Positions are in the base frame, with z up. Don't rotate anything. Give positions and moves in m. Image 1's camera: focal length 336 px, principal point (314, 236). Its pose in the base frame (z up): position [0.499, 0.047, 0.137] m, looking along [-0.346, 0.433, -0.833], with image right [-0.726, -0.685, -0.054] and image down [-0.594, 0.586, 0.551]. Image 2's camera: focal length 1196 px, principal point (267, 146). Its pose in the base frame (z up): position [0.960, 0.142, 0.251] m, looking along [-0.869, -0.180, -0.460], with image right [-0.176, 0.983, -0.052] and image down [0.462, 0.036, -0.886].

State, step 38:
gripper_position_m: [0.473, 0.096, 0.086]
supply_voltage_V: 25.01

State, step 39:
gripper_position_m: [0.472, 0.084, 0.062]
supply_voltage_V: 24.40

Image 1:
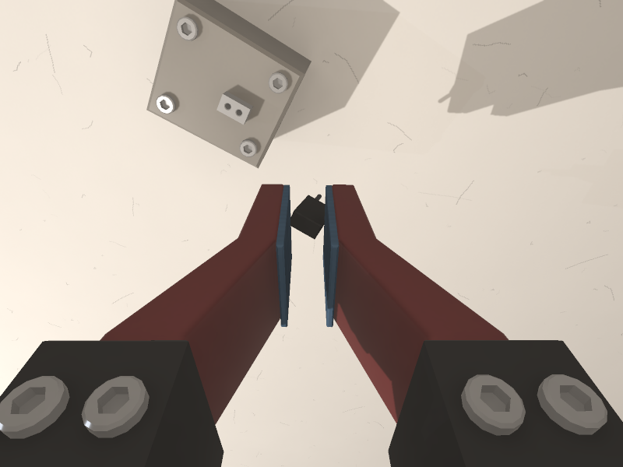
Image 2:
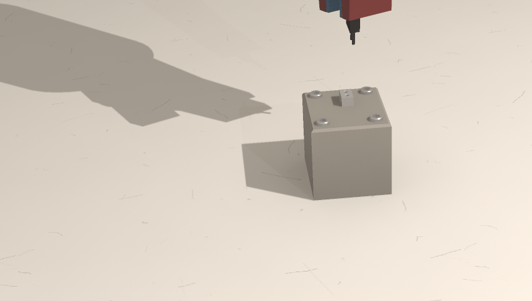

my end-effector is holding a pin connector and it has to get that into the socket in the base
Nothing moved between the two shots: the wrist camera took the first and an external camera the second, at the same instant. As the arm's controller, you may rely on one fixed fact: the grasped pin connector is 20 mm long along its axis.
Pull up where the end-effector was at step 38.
[0.473, 0.096, 0.086]
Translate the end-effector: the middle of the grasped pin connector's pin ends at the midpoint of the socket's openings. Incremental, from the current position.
[0.036, 0.001, -0.009]
